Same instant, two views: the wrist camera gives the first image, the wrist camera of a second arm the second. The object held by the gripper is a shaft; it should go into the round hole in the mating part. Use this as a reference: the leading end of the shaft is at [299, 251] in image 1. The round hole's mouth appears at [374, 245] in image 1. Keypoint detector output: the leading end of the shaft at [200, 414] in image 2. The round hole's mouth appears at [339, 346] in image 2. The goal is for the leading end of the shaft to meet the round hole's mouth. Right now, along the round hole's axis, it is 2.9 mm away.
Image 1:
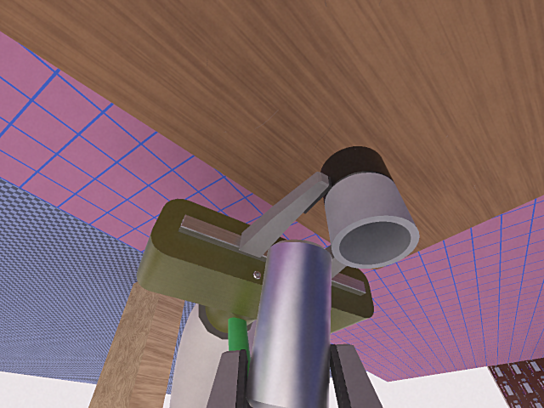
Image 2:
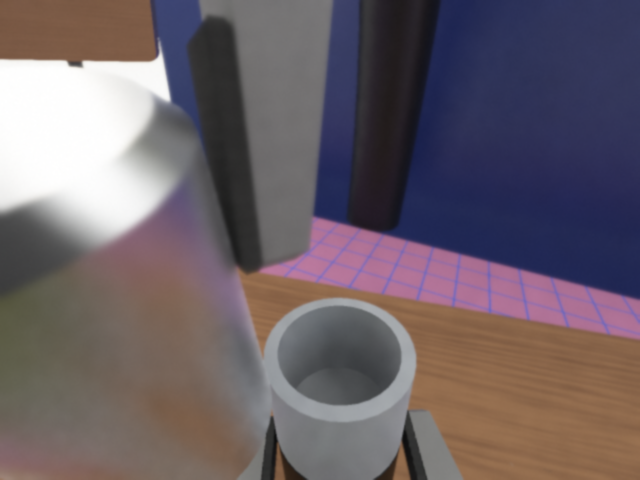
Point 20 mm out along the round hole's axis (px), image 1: [388, 291]
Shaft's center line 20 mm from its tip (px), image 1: [294, 303]
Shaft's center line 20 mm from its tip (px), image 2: [155, 366]
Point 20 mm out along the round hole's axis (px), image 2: [339, 273]
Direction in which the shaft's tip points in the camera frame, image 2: [-0.03, 0.69, 0.72]
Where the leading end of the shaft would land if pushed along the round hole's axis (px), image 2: [204, 423]
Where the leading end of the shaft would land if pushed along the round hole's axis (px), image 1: [299, 245]
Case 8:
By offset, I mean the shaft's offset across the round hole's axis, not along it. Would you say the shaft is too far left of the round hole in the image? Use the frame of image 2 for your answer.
Yes
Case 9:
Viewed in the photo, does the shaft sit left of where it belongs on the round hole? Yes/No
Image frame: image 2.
Yes
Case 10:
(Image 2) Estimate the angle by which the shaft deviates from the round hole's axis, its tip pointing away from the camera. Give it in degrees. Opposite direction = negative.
15.5
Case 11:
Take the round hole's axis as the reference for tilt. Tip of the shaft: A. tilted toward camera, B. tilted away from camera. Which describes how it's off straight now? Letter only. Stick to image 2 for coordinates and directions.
B
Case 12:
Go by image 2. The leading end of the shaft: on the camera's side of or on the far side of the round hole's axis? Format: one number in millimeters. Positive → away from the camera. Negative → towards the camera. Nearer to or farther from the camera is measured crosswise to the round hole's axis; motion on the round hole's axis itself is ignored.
-10
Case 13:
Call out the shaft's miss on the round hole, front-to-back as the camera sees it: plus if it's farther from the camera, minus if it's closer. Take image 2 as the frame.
-10 mm
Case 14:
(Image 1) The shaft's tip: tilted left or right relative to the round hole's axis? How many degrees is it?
9.7 deg right
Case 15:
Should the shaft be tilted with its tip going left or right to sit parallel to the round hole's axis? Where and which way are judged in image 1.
Left
